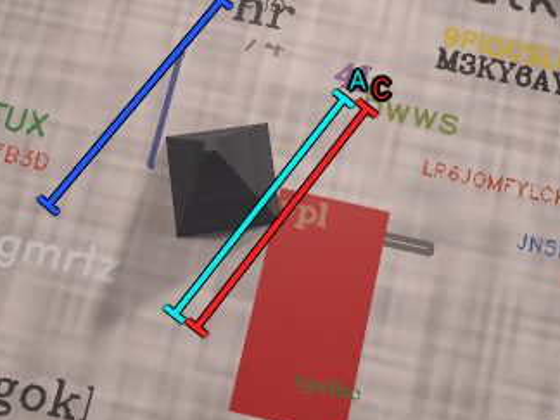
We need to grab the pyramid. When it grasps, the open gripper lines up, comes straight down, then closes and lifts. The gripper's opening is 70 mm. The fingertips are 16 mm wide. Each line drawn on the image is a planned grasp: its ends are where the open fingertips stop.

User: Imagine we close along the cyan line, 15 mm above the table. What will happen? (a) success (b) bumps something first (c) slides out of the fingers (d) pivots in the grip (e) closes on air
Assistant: c
